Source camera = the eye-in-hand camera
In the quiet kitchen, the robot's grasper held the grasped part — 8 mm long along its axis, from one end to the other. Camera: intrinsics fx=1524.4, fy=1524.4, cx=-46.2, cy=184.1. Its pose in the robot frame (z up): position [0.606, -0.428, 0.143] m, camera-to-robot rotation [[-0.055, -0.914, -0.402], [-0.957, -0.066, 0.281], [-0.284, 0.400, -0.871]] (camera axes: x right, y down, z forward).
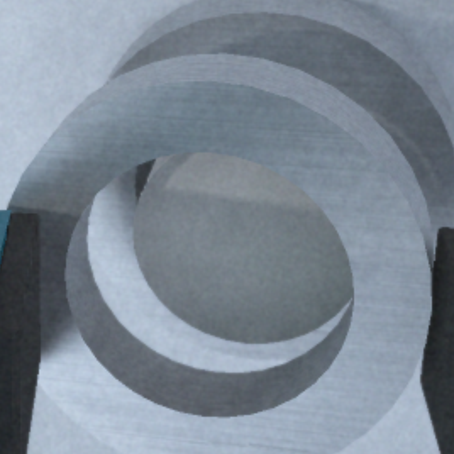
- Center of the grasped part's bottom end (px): (220, 250)
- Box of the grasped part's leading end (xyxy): [24, 53, 433, 431]
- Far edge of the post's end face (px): (219, 338)
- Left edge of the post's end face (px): (135, 210)
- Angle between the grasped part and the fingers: 11 degrees
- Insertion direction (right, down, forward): [0.28, -0.40, 0.87]
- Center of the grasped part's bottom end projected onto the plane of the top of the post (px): (222, 241)
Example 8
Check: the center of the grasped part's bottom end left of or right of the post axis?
Left
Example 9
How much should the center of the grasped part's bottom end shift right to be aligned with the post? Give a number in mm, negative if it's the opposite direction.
+1.9
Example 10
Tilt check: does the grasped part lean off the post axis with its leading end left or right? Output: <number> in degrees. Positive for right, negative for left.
+2
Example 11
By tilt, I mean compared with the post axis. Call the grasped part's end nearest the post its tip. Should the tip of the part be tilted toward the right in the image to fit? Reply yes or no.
no
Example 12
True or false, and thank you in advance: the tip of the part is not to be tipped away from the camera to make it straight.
True
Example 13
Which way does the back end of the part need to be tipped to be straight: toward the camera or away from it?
The back end needs to be tipped away from the camera.
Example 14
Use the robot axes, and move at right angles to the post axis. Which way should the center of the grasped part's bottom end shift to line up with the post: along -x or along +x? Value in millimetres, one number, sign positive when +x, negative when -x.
+0.1
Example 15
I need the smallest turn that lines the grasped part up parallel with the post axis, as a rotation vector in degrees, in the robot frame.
[1, -4, 0]
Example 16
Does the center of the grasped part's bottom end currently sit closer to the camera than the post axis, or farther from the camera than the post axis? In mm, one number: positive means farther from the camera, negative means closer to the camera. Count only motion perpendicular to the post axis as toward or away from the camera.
+0.6
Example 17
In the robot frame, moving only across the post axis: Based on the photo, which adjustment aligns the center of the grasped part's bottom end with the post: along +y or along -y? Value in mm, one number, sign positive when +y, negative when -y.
-2.0
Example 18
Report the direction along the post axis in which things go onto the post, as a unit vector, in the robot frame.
[0.00, 0.00, -1.00]
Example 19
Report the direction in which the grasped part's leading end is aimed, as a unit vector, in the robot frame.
[-0.06, -0.01, -1.00]
